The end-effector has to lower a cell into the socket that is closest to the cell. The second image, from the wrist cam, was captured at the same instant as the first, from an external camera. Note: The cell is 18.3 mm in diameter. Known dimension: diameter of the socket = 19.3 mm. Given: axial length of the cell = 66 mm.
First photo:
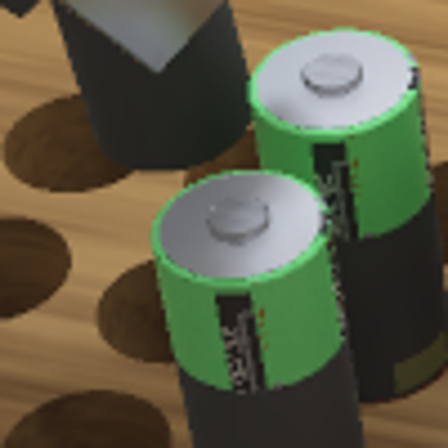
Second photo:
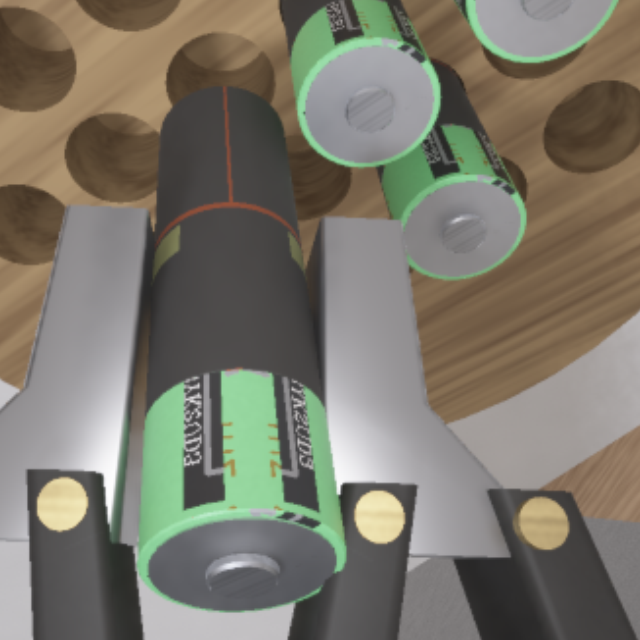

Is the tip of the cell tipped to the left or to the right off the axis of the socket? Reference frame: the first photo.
Right
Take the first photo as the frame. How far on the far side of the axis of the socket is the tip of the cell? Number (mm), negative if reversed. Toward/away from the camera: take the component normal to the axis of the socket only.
1
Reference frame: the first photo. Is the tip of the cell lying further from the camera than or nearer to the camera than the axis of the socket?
Further
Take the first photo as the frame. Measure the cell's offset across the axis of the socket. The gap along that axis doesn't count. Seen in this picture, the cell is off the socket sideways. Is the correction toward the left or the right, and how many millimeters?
Toward the left, 4 mm
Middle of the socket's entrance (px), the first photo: [178, 307]
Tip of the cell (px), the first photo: [175, 117]
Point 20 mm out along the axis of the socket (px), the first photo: [151, 173]
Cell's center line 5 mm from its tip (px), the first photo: [165, 83]
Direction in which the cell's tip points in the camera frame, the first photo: [0.12, 0.62, 0.77]
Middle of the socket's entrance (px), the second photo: [220, 84]
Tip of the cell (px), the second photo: [222, 139]
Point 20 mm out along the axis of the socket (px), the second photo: [219, 141]
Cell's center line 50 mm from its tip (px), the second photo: [235, 424]
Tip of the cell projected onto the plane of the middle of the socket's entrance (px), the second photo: [223, 64]
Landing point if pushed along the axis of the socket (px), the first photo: [210, 296]
